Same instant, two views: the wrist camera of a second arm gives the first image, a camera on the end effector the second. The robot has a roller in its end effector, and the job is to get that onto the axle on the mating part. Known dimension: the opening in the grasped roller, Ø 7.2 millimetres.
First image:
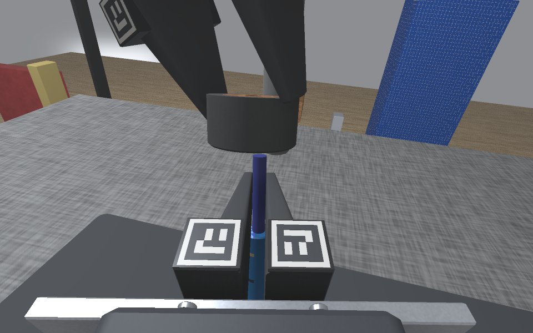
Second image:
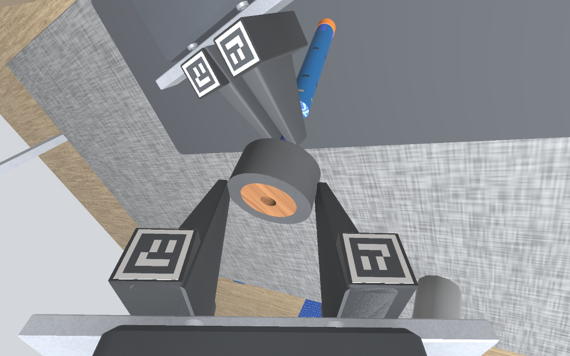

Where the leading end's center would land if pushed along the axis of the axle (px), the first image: [252, 155]
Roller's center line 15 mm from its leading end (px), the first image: [253, 107]
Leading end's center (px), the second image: [281, 166]
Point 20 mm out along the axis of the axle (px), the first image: [260, 109]
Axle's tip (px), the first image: [259, 155]
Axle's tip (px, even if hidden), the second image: [279, 159]
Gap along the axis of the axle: 0.6 cm
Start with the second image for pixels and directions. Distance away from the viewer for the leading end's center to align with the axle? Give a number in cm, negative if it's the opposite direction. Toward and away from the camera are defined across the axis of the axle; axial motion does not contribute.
0.3
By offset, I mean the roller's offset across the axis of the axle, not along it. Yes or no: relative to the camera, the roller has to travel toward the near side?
No
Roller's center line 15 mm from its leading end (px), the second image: [271, 192]
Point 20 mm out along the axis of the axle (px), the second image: [267, 192]
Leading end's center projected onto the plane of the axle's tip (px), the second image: [284, 157]
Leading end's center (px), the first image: [252, 143]
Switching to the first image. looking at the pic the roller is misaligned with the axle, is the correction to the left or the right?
to the right
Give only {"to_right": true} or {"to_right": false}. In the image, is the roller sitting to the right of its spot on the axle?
{"to_right": false}
